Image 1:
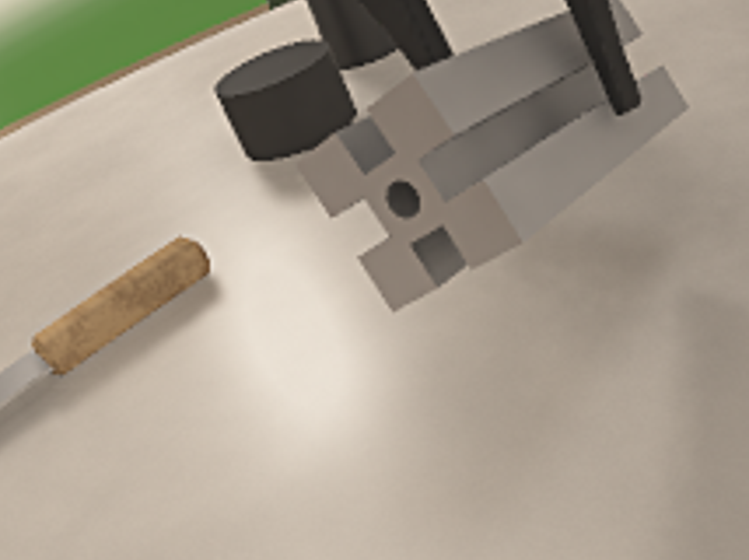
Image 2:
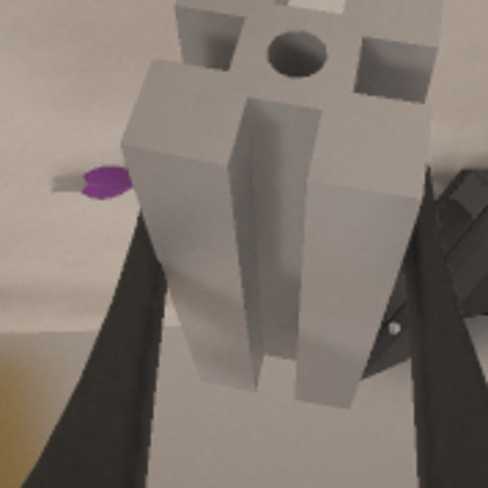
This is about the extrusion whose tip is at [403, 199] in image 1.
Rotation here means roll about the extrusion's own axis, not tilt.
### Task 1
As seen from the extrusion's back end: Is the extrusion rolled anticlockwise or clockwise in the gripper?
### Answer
clockwise
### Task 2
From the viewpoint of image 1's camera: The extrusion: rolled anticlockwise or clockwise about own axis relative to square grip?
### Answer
anticlockwise
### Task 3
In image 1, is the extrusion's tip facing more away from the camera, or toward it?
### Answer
toward
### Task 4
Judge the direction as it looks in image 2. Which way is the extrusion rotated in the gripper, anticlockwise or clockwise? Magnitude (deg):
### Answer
clockwise, 10.0 deg
